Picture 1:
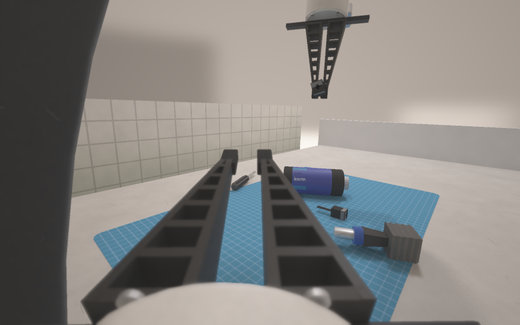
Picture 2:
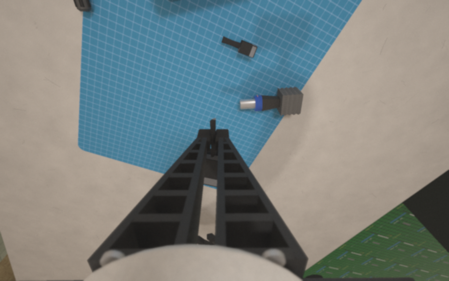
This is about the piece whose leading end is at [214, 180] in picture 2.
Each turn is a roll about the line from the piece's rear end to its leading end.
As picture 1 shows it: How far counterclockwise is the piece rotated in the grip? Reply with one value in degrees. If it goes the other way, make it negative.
19

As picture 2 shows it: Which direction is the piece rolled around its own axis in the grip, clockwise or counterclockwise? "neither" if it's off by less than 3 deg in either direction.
clockwise

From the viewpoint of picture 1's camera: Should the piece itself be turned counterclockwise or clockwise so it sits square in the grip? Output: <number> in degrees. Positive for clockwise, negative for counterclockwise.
19

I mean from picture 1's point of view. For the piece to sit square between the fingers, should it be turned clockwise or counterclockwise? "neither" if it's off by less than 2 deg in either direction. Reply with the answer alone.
clockwise

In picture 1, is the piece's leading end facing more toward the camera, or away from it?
toward
